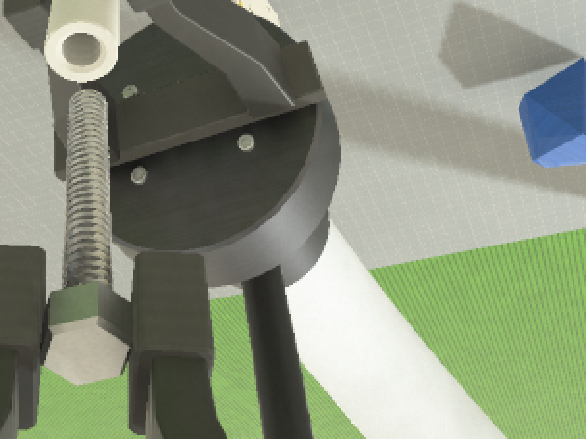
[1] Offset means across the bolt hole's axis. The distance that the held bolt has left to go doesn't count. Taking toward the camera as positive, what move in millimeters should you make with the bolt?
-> 5.5 mm

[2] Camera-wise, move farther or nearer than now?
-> Nearer

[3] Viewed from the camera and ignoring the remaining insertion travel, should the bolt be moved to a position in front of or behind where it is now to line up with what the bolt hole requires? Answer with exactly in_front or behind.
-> in_front

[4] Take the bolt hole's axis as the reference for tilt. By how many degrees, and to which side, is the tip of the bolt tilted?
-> 2° to the left

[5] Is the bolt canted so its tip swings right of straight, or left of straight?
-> Left

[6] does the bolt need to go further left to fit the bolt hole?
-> yes
